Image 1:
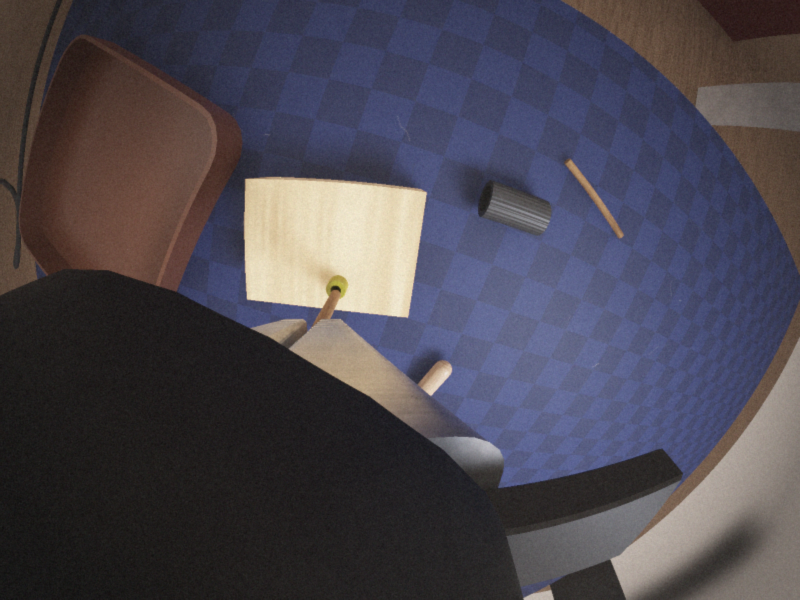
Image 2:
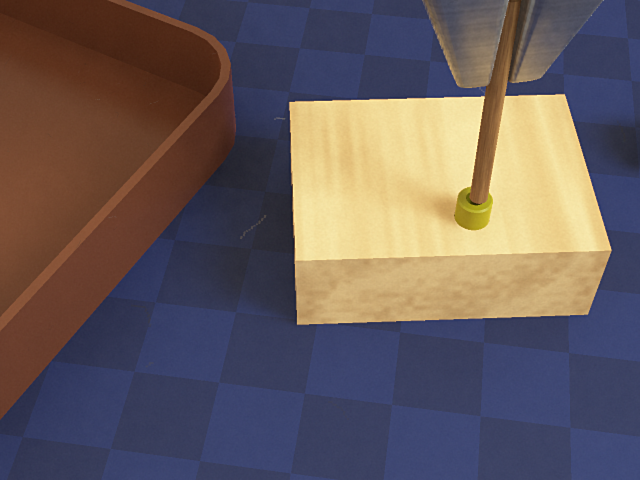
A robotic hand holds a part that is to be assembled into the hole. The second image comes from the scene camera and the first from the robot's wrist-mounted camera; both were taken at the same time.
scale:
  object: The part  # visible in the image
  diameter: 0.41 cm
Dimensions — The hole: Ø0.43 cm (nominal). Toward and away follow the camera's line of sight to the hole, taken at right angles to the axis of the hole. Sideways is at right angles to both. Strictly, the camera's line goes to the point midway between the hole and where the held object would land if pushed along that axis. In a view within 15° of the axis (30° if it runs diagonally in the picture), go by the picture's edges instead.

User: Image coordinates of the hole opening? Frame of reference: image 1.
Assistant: (335, 290)
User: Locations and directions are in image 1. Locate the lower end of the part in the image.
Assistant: (335, 294)
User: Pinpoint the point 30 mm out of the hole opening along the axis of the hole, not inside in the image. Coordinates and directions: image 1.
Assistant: (319, 326)
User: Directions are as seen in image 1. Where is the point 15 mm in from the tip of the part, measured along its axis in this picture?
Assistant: (327, 309)
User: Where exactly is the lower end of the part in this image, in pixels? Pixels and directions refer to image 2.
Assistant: (478, 197)
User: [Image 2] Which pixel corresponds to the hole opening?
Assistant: (475, 198)
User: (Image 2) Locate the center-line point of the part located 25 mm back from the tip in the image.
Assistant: (491, 113)
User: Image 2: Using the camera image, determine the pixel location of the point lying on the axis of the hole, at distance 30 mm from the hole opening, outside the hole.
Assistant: (494, 100)
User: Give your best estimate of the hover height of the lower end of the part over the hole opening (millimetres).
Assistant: 1.7 mm
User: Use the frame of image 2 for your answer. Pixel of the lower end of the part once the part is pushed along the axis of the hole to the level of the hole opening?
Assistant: (477, 202)
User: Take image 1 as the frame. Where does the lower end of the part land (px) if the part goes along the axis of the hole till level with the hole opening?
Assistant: (336, 293)
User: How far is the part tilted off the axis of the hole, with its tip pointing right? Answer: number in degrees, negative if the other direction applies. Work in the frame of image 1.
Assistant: 1
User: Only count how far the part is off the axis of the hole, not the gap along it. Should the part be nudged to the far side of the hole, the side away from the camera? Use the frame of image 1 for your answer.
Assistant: No
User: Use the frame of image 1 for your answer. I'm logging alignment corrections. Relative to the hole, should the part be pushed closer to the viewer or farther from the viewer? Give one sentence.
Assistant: It should be pushed closer to the viewer.
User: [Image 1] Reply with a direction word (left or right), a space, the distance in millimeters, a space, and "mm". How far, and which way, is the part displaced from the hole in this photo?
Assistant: right 0.7 mm
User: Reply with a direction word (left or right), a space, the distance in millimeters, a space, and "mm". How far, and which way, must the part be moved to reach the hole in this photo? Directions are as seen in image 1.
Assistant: left 0.7 mm
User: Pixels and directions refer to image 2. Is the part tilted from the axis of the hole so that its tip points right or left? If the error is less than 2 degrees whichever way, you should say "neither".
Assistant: neither
